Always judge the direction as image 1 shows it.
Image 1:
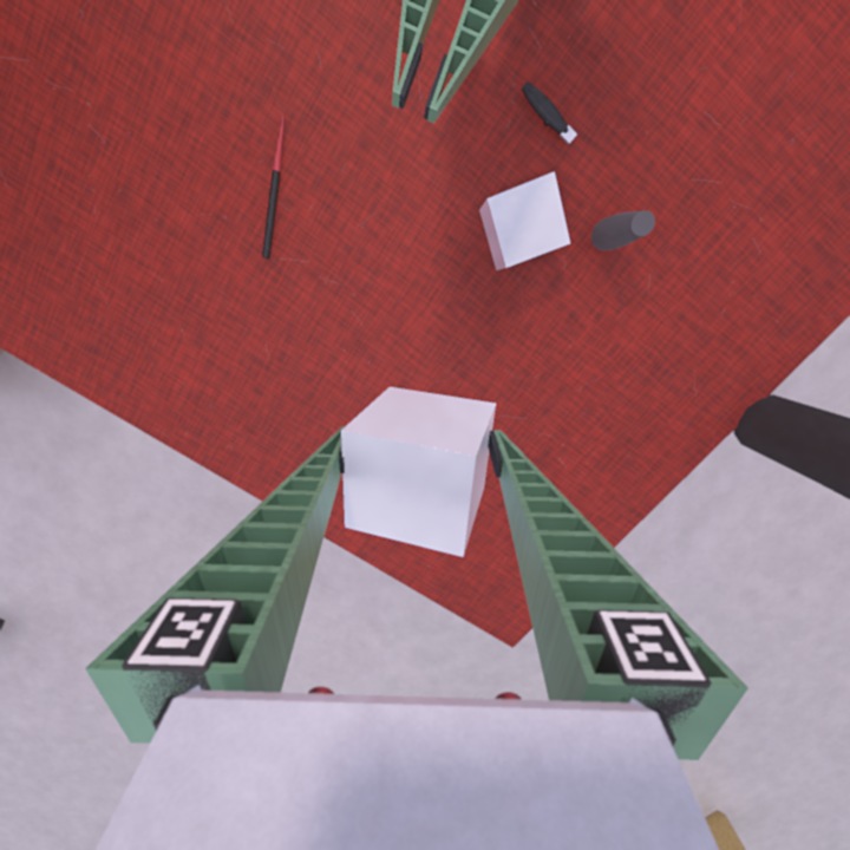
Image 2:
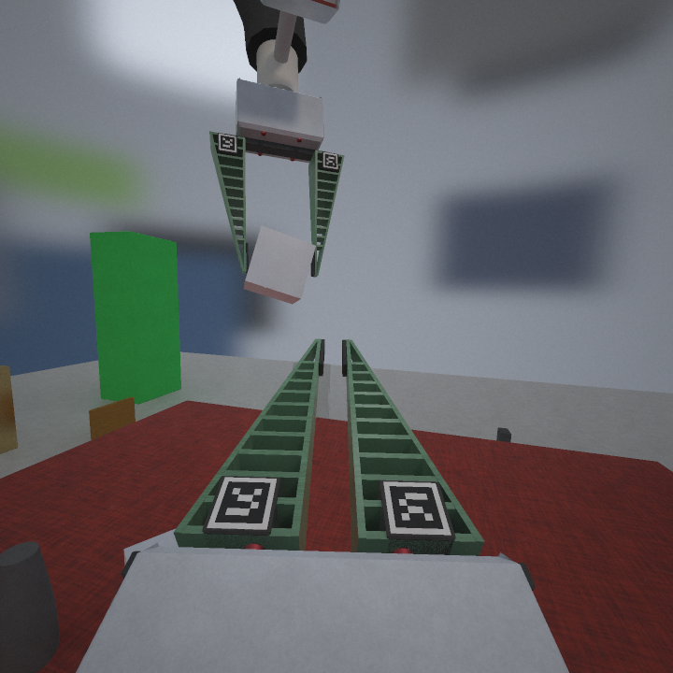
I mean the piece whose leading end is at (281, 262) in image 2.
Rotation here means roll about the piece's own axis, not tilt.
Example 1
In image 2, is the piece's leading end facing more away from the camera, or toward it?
toward
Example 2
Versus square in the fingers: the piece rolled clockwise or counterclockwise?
clockwise
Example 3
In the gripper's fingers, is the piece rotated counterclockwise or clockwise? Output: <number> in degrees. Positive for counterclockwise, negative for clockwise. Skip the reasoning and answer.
-16
